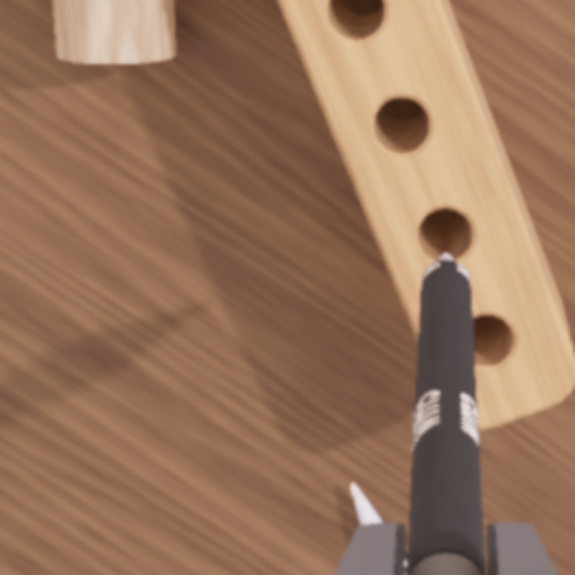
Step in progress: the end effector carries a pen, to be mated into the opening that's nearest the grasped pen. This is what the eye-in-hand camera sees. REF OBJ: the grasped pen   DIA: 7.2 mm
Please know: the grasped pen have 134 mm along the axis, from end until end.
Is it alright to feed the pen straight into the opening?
Yes. It's lined up and straight, so slide it straight in.
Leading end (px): [445, 255]
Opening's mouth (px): [445, 236]
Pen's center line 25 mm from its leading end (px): [445, 300]
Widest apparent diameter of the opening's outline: 56 px
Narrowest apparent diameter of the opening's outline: 54 px
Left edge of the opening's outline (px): [417, 236]

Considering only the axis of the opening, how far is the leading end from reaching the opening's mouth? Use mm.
Can't tell exactly from nearly end-on: roughly 0 to 30 mm. A side view would help.
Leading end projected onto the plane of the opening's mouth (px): [445, 237]
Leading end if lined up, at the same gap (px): [445, 254]
